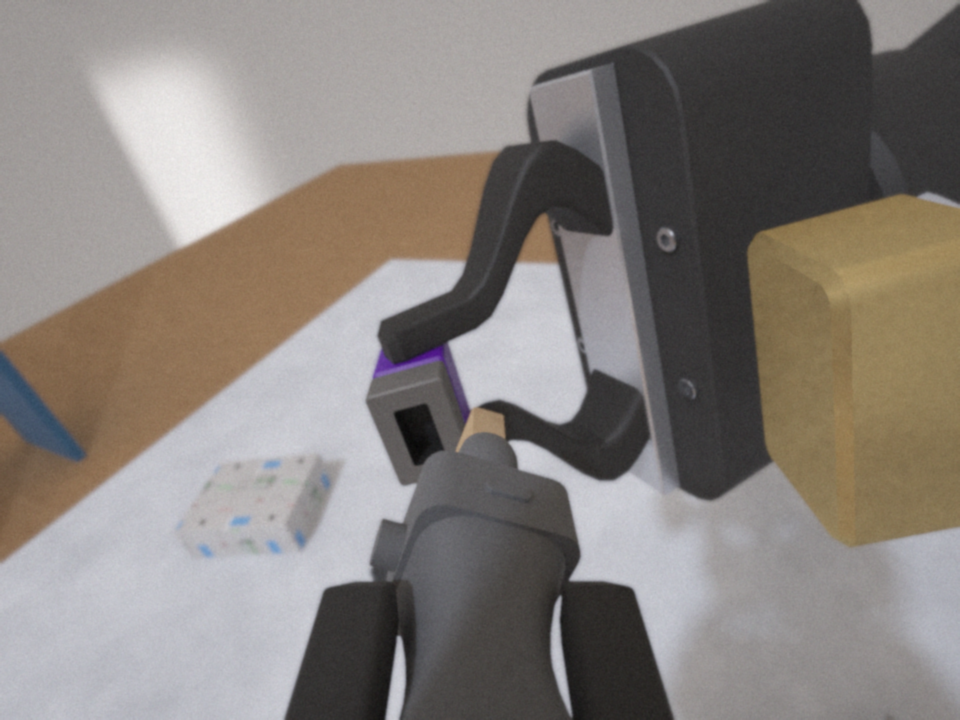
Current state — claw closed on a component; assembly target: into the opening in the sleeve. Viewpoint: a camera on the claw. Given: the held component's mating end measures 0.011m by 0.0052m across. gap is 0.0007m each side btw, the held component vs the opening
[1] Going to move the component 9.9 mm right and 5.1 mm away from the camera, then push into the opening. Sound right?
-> Not yet. That move goes the wrong way. Tilt the component's rear end 2° right, pivoting on its tip. Twist it 35° counterclockwise, as seen from its rear end. Shift the component 9.9 mm left and 5.1 mm away from the camera. Then guide it straight in.
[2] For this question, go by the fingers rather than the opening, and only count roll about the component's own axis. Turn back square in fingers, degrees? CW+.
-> -19°
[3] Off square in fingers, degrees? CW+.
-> +19°
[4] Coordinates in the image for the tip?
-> (477, 436)
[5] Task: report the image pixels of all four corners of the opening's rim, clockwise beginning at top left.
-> (392, 411), (427, 402), (447, 458), (414, 466)
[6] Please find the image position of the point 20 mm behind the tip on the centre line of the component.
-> (477, 519)
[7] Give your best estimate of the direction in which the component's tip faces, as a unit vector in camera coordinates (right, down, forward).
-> [0.00, -0.44, 0.90]
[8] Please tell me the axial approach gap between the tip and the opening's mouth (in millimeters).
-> 8.0
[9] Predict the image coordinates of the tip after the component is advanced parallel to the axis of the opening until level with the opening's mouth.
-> (475, 412)
